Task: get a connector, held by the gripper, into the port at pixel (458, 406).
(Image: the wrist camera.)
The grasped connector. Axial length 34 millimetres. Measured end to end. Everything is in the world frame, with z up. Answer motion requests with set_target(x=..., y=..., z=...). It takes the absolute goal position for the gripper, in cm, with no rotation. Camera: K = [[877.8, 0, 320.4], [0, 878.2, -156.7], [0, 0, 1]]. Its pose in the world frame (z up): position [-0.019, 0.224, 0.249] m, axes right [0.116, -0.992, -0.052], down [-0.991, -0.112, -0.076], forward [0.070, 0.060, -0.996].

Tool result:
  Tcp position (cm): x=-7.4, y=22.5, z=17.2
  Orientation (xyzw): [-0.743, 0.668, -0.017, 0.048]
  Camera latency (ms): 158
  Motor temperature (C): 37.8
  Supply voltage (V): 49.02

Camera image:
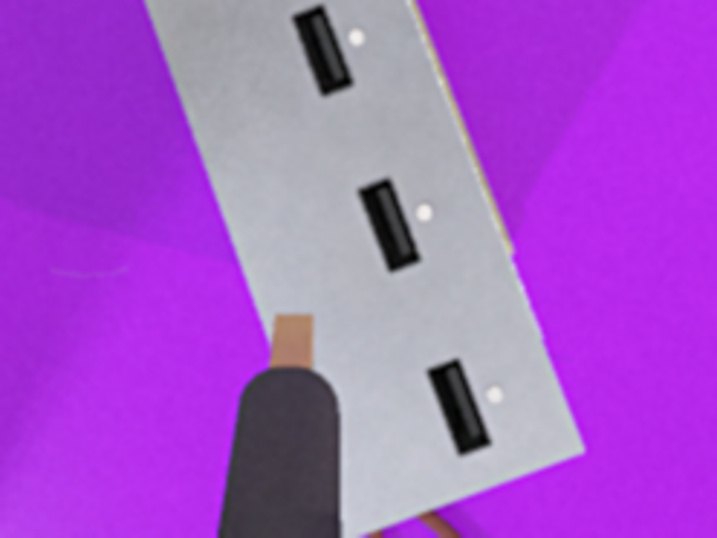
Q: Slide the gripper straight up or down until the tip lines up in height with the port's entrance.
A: set_target(x=-7.4, y=22.5, z=14.5)
